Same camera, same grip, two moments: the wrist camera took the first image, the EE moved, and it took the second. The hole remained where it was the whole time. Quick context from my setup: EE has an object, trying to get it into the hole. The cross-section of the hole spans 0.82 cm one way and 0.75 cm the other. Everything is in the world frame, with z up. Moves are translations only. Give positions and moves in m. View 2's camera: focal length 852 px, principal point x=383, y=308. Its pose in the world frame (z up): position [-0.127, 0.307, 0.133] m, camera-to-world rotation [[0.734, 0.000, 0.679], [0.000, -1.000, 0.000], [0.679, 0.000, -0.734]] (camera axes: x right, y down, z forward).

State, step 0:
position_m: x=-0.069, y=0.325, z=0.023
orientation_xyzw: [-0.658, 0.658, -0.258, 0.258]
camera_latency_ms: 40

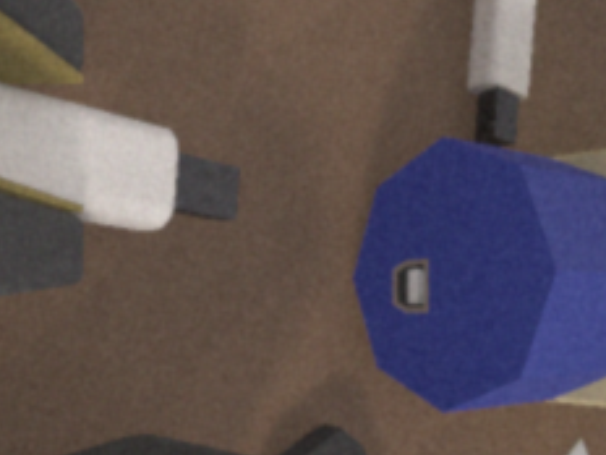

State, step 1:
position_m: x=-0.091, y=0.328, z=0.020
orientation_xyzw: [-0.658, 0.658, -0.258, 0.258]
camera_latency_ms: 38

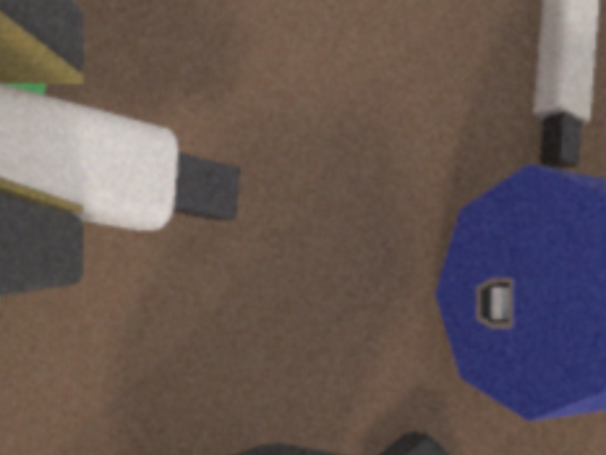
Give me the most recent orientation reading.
[-0.658, 0.658, -0.258, 0.258]

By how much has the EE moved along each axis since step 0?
x=-0.022, y=0.003, z=-0.003

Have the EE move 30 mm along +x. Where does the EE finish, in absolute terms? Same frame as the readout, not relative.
x=-0.061, y=0.328, z=0.020
